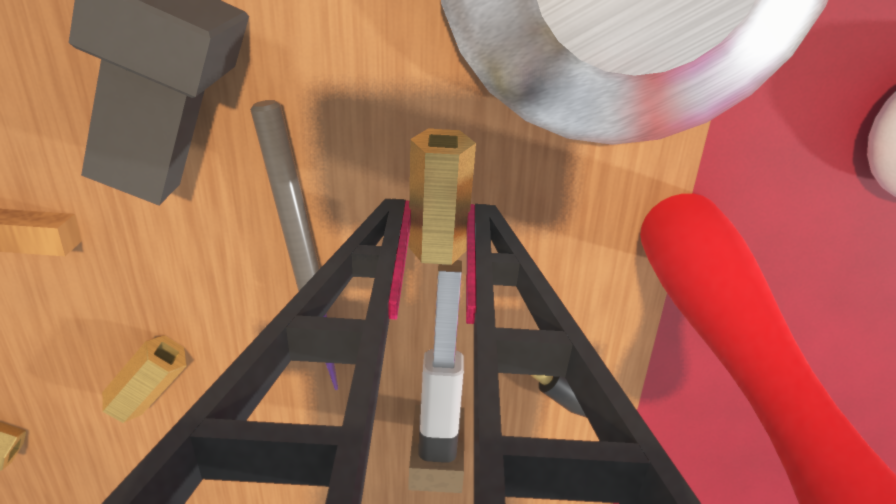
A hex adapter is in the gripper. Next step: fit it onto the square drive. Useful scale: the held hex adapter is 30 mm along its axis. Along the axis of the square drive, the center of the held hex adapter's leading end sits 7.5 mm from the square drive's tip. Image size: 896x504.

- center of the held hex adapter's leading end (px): [437, 249]
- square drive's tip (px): [450, 265]
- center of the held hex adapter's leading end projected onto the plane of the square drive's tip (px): [436, 274]
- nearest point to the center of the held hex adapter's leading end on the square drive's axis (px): [451, 241]
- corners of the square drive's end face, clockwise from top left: [438, 258], [461, 260], [461, 272], [437, 271]
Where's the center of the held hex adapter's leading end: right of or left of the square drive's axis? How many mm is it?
3.5 mm left
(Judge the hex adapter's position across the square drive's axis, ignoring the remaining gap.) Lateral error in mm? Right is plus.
-3.5 mm
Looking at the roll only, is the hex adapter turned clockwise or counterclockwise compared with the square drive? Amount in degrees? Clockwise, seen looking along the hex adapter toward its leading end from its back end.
0 deg
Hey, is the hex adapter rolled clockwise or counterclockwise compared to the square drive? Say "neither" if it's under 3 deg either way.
neither
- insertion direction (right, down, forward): [-0.06, 0.86, 0.50]
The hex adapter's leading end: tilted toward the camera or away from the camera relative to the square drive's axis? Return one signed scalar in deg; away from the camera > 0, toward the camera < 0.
5
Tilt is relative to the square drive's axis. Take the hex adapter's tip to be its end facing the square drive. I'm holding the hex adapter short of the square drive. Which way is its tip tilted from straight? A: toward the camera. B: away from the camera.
B
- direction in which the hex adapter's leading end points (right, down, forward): [-0.05, 0.82, 0.57]
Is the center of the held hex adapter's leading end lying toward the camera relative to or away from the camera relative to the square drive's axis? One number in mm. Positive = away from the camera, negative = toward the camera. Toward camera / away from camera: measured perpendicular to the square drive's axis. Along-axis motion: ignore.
-4.8
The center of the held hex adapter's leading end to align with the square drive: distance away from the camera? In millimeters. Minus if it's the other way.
4.8
